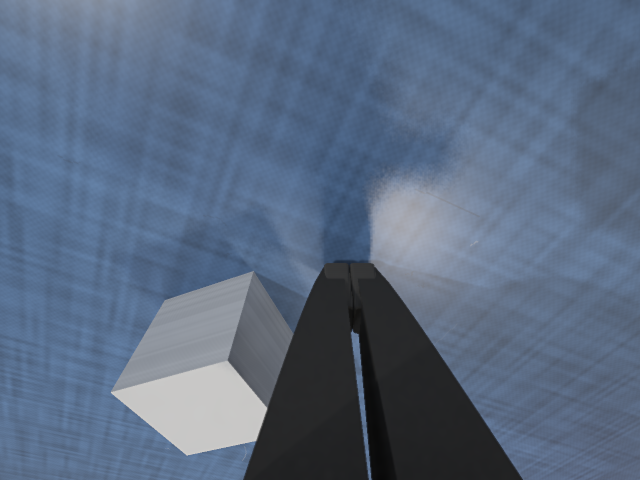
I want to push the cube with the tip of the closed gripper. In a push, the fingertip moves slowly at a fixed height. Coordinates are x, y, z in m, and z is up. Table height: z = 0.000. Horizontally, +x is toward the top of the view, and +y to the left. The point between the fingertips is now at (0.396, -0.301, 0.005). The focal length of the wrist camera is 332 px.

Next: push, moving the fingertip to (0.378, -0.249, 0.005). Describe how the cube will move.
It slides, and turns counterclockwise by about 40° (seen from above).
